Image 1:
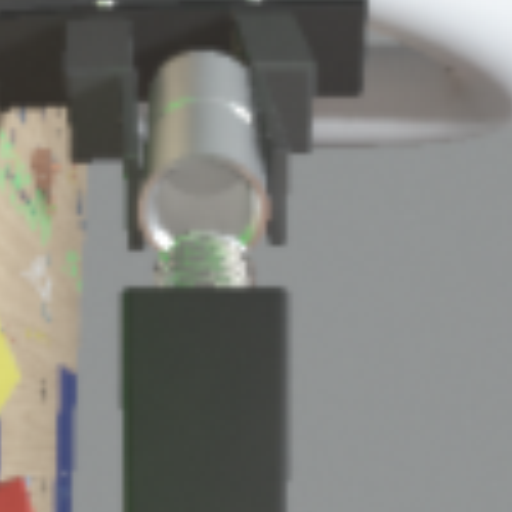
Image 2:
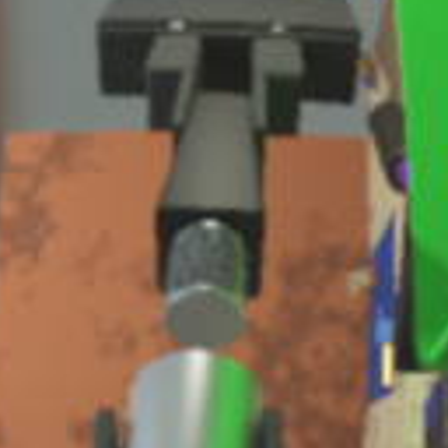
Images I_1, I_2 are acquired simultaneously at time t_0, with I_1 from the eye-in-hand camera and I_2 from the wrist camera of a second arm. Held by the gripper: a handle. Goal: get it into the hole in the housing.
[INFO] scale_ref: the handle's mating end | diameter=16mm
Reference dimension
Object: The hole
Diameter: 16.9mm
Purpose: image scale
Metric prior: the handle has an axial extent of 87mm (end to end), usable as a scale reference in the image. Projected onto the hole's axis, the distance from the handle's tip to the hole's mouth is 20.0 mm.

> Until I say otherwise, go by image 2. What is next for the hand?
It's lined up and straight, so slide it straight in.
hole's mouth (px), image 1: (203, 212)
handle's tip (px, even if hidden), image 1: (204, 273)
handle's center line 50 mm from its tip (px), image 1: (205, 491)
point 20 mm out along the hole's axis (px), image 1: (203, 273)
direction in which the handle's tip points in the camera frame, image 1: [0.00, -0.68, 0.73]
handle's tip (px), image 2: (203, 322)
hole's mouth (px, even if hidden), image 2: (196, 399)
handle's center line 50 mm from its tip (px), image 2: (215, 185)
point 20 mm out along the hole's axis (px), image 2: (203, 322)
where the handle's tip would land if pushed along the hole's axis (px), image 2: (195, 399)
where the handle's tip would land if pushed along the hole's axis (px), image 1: (204, 211)
